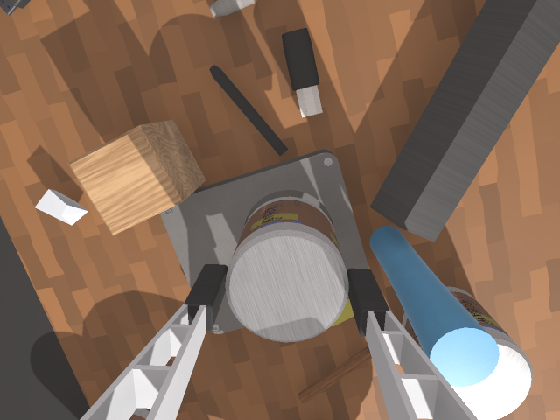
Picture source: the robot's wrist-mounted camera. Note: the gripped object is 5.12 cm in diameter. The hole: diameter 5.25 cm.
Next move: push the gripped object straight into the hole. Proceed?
Yes. It's lined up and straight, so guide it straight in.

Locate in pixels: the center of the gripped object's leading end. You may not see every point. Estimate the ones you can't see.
[288, 240]

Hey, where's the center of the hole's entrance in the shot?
[288, 233]

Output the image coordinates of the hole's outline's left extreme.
[243, 232]

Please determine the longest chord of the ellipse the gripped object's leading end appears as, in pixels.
85

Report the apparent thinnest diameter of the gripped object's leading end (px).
79

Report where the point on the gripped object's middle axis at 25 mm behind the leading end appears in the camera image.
[288, 257]

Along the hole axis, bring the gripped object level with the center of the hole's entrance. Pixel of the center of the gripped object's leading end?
[288, 234]
